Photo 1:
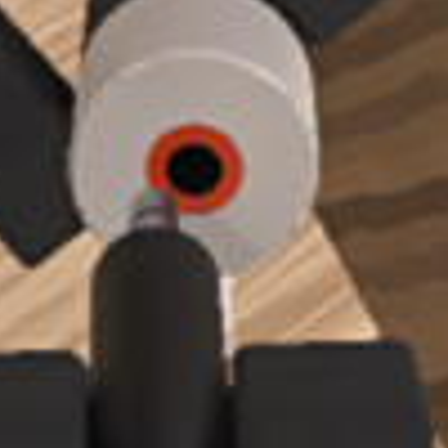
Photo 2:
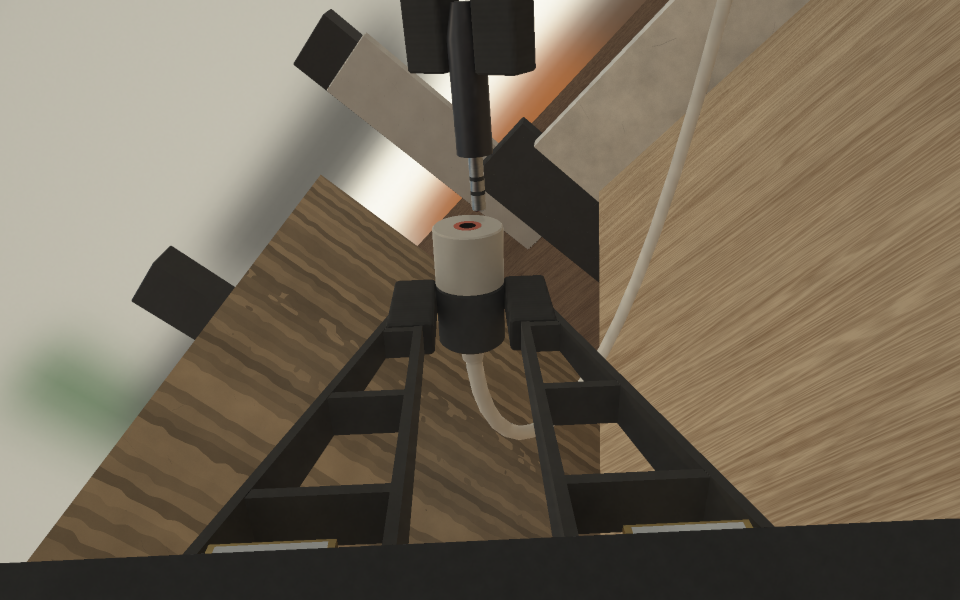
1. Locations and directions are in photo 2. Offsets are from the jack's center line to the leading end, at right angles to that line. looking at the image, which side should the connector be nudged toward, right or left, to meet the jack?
left
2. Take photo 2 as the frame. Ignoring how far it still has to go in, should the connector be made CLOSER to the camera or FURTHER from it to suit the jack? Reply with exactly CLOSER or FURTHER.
FURTHER
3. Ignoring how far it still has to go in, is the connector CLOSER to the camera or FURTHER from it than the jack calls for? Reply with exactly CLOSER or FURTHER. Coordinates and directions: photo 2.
CLOSER
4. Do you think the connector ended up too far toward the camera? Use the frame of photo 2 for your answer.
Yes
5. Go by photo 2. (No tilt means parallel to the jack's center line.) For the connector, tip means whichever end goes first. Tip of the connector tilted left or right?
Right
